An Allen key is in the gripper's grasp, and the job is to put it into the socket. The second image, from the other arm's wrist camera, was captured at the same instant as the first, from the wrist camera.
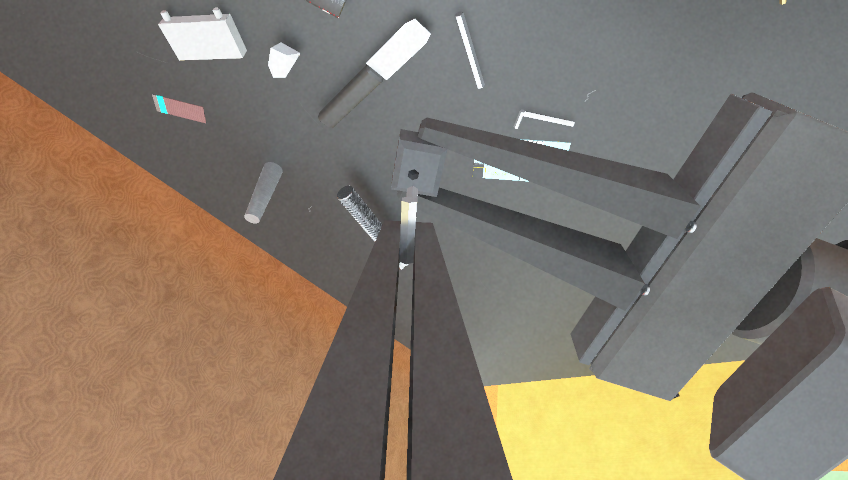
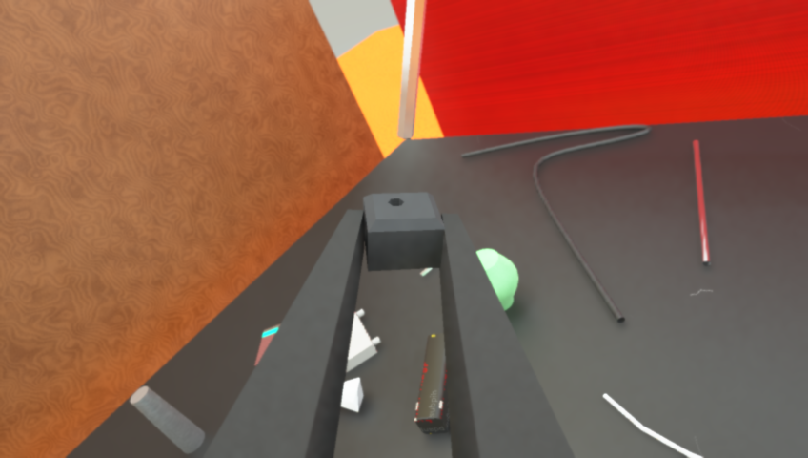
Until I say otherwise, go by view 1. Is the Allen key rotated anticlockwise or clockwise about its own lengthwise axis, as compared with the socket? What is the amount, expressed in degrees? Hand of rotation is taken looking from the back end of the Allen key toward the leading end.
7 degrees anticlockwise
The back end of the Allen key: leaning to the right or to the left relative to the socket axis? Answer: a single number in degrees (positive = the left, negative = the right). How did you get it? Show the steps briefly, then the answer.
Leading end at (412, 191)
30 mm back along its center line: (409, 227)
If it were straight, that would be at (410, 231)
The difference has a component of 1.9 px to the left
At about 3.22 px/mm, that's 1.9 / 3.22 = 0.6 mm
Its back end leans asin(0.6 / 30) = 1° that way, so its leading end points to the right
Answer: 1
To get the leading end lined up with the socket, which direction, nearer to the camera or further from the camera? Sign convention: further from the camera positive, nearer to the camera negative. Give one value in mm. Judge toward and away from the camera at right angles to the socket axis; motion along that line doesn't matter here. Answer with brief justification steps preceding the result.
View 1: leading end at (412, 191), socket at (413, 174)
View 2: leading end at (405, 136), socket at (396, 202)
Let g be the gap along the axis, d the offset away from view 1's camera, and s the offset to the right in view 1
s ≈ 0.0 mm
In view 1 it looks 6.0 mm out along the axis: 0.38 g + 0.92 d = 6.0
In view 2 it looks 17.7 mm out along the axis: 0.87 g - 0.14 d - 0.48 s = 17.7
Solving: g = 20.1 mm, d = -1.8 mm
Answer: 1.8
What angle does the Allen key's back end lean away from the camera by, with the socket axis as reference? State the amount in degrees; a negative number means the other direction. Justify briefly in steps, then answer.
If it were straight, the Allen key would be seen about 24° from end-on
It's seen about 22° from end-on
Its back end leans 24 - 22 = 2° nearer to the camera, so its leading end points further from the camera
Answer: -2
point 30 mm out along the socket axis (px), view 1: (412, 207)
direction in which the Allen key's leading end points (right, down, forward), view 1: [0.01, -0.46, 0.89]
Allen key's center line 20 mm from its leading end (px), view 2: (411, 59)
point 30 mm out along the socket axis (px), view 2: (400, 100)
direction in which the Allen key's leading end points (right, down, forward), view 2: [-0.08, 0.85, 0.52]
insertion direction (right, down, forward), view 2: [-0.04, 0.83, 0.55]
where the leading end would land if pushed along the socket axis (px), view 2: (402, 201)
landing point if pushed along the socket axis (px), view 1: (413, 170)
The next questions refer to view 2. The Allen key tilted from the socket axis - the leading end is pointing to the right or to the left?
left
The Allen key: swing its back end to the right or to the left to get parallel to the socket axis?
left
